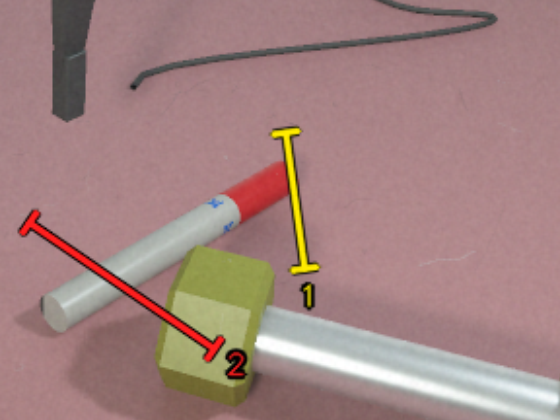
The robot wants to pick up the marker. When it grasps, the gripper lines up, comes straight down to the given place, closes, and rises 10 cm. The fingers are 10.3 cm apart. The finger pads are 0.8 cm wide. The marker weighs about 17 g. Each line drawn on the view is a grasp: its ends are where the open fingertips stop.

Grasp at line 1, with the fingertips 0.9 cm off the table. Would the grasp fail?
Yes.
